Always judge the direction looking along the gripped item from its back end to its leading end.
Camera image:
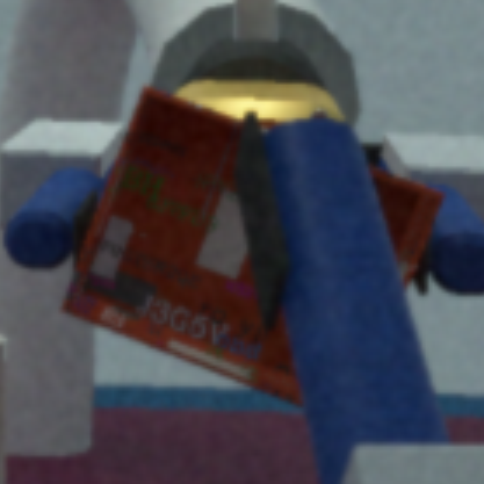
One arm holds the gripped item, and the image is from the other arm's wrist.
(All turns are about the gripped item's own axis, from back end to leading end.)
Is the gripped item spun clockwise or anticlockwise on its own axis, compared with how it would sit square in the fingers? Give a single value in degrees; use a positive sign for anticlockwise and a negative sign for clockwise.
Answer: 18
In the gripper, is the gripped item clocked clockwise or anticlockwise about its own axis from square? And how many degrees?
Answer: Anticlockwise, 18°
